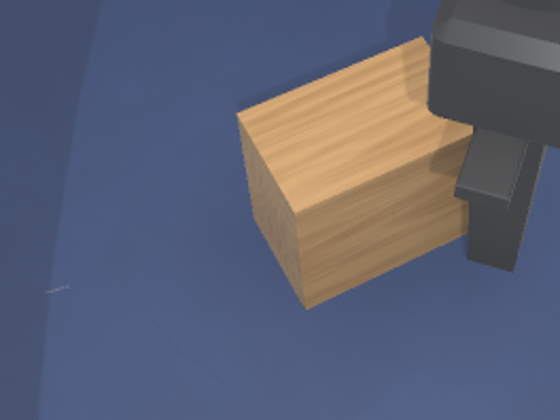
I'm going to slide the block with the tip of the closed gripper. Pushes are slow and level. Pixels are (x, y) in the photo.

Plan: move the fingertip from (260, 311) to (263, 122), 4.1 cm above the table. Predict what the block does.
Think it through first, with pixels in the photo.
In the photo, it goes mostly up.
The center of mass is at (362, 175). Projected to the push's height, it's at (362, 157).
The push's line passes left of the center of mass.
Pushing up, left of the center of mass, turns it clockwise.
Answer: It slides, and turns clockwise by about 20° (seen from above).
